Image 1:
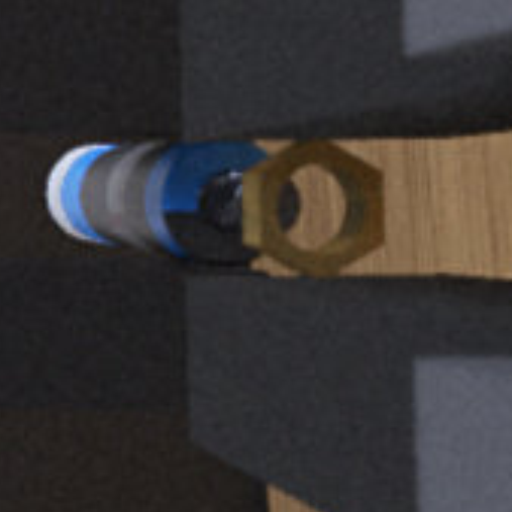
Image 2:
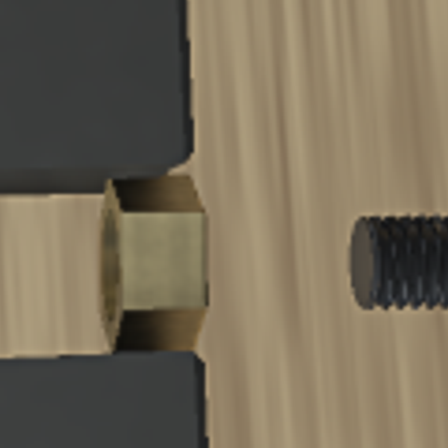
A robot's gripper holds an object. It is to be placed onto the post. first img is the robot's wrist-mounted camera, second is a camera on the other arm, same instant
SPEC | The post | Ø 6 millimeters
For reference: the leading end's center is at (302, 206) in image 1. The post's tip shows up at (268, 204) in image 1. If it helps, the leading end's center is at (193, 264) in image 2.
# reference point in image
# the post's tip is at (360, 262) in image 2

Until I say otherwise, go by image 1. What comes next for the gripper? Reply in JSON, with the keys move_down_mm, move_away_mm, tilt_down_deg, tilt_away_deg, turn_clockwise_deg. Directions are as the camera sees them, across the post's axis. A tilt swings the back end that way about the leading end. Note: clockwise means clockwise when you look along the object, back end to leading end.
{"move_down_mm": 0.0, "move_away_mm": 0.3, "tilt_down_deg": 0, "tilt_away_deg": 0, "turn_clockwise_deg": 0}

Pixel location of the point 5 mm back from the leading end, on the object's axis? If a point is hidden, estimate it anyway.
(321, 208)

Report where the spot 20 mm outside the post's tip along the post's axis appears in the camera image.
(344, 209)

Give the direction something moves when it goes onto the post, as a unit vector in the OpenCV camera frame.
[-0.05, 0.03, 1.00]

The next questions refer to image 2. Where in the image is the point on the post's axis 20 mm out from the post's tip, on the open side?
(36, 267)

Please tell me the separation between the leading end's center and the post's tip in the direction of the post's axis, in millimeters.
10.5 mm

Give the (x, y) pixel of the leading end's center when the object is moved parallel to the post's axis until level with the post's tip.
(362, 262)

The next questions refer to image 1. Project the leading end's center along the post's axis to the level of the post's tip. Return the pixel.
(265, 204)

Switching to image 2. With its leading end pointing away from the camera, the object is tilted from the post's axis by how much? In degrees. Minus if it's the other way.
-0.2
